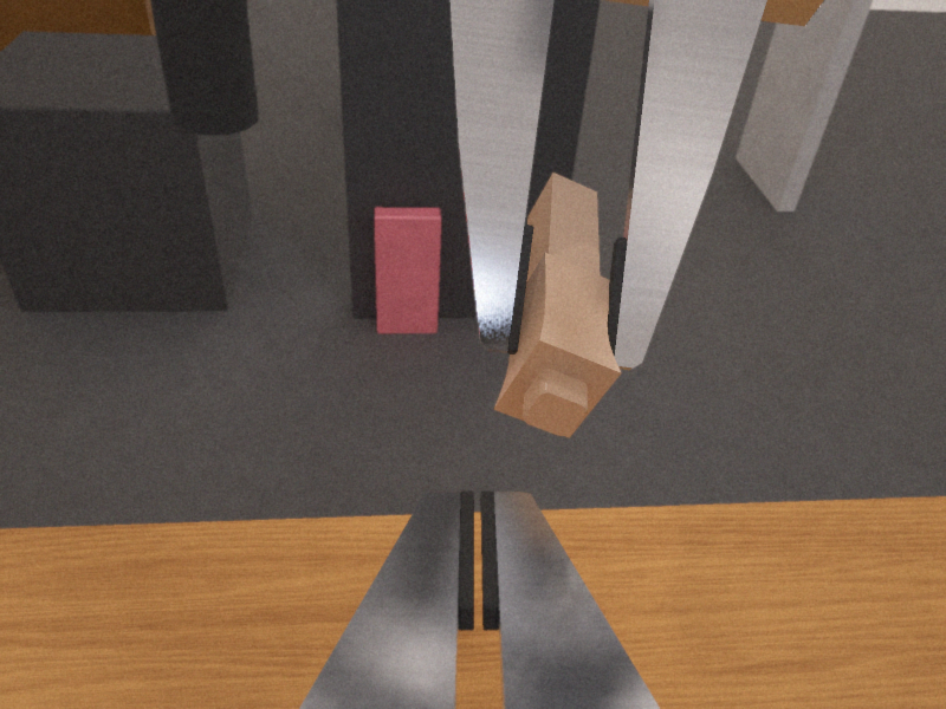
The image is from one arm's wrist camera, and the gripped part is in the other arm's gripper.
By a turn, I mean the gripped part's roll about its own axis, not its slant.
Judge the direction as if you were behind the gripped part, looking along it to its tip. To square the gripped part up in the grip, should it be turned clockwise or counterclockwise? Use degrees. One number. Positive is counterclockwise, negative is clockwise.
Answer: -18
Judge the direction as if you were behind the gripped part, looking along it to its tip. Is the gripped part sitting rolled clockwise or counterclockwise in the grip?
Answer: Counterclockwise
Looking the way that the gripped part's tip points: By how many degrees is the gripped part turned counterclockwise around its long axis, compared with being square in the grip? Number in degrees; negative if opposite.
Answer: 18
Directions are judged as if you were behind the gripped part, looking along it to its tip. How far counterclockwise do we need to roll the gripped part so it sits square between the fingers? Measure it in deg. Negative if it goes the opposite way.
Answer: -18
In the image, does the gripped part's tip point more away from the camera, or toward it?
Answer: Toward
